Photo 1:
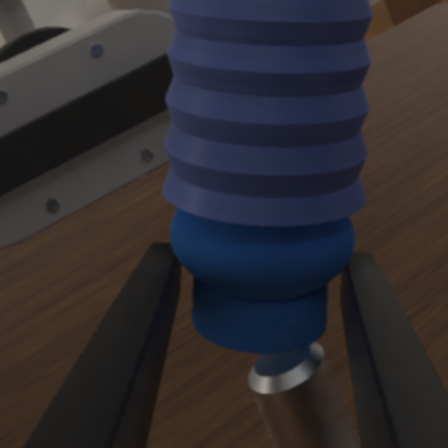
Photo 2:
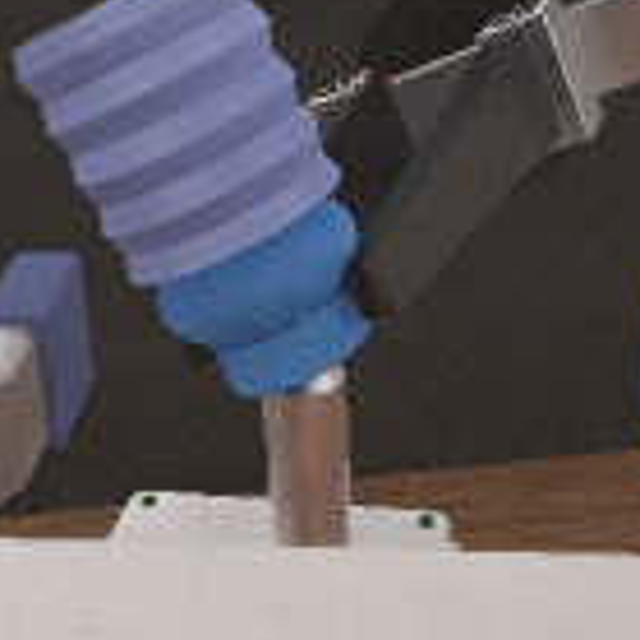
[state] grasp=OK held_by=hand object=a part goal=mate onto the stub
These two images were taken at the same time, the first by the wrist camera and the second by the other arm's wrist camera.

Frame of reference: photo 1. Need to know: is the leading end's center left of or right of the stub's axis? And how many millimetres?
Left, 1.6 mm
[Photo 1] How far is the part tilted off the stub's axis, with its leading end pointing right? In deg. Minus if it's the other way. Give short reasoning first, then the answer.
Leading end at (258, 321)
50 mm back along its center line: (268, 76)
If it were straight, that would be at (166, 96)
The difference has a component of 101.0 px right
At about 5.01 px/mm, that's 101.0 / 5.01 = 20.2 mm
Its upper end leans asin(20.2 / 50) = 24° that way, so its leading end points left
So: -24
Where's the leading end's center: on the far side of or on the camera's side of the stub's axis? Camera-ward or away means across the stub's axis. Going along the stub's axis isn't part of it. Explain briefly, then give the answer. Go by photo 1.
Photo 1: leading end at (258, 321), stub at (282, 356)
Photo 2: leading end at (302, 355), stub at (302, 365)
Let g be the gap along the axis, d the offset away from photo 1's camera, and s the offset to the right in photo 1
s ≈ -1.6 mm
In photo 1 it looks 7.8 mm out along the axis: 0.88 g + 0.47 d = 7.8
In photo 2 it looks 1.9 mm out along the axis: 0.88 g - 0.46 d + 0.11 s = 1.9
Solving: g = 5.6 mm, d = 6.2 mm
So: Far side
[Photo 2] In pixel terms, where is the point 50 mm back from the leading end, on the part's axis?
(170, 101)
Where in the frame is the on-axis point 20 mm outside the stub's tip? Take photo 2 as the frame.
(296, 267)
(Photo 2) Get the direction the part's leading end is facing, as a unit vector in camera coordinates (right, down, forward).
[0.43, 0.84, 0.32]
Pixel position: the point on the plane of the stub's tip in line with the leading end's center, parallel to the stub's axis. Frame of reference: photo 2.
(303, 382)
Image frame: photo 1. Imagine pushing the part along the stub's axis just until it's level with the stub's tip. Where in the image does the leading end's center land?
(268, 346)
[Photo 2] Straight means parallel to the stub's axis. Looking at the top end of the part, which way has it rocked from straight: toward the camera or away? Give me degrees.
Away from the camera, 7°
